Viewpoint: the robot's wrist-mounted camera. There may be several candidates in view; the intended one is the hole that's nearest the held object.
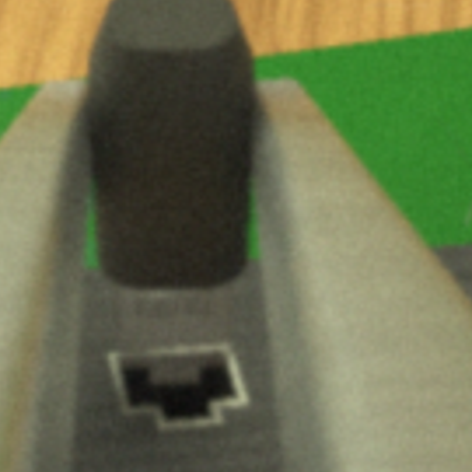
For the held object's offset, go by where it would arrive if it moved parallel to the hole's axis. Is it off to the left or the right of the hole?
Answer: left

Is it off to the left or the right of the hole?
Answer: left

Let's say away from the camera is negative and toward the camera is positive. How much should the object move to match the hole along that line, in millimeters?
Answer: +2.6 mm

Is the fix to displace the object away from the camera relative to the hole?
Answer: No

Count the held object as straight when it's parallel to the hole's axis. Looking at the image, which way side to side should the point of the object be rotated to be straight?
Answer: Left

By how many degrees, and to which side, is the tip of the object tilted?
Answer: 8° to the right

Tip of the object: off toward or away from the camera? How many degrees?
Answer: Away, 3°

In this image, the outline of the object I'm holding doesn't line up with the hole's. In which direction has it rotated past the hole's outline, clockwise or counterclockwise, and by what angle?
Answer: Clockwise, 12°.

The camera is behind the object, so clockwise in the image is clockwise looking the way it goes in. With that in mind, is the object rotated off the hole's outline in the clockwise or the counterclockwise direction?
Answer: It's rotated off in the clockwise direction.
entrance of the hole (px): x=177, y=379
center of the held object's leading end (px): x=174, y=344
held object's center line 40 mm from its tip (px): x=171, y=60
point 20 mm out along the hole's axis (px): x=205, y=249
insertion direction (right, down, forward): [-0.20, 0.83, 0.52]
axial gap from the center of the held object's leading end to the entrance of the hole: 2.5 mm
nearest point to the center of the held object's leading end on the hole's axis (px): x=180, y=363
